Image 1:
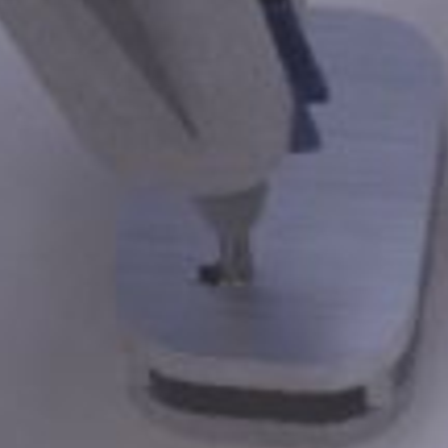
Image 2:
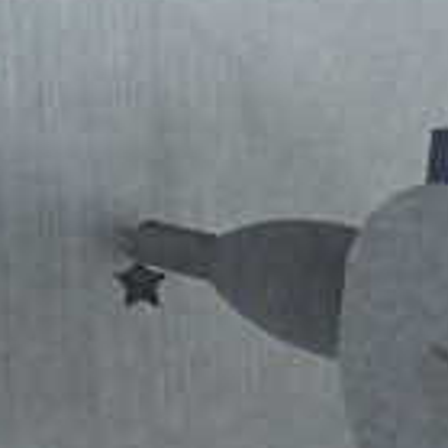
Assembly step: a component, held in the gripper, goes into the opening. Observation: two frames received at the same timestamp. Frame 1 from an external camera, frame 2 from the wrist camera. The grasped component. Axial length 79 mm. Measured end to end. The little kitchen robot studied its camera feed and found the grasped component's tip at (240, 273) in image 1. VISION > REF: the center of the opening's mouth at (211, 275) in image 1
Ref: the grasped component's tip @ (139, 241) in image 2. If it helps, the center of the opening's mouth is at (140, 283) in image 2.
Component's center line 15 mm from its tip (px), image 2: (270, 274)
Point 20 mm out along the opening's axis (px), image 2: (293, 334)
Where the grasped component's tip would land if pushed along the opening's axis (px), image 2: (135, 240)
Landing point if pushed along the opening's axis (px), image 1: (241, 276)
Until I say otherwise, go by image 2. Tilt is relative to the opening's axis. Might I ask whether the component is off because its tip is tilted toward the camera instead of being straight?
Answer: Yes
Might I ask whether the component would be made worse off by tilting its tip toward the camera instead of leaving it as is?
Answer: Yes
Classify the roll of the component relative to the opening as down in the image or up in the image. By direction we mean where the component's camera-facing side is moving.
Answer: Up
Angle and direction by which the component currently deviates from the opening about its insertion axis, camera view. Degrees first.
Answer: 20° clockwise
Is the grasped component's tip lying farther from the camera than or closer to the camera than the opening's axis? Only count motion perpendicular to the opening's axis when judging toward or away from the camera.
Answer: Closer
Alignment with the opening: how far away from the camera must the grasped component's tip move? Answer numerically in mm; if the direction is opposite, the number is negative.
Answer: +1.2
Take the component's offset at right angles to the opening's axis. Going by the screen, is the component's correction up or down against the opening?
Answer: The correction is down on the screen.
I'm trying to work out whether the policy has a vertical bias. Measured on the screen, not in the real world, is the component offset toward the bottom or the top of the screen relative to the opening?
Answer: Top
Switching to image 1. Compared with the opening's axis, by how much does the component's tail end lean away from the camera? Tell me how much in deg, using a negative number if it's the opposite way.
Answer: -6
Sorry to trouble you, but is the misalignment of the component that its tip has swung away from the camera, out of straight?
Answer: Yes
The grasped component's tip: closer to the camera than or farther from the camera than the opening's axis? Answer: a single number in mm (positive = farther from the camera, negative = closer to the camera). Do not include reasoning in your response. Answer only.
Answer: -0.6
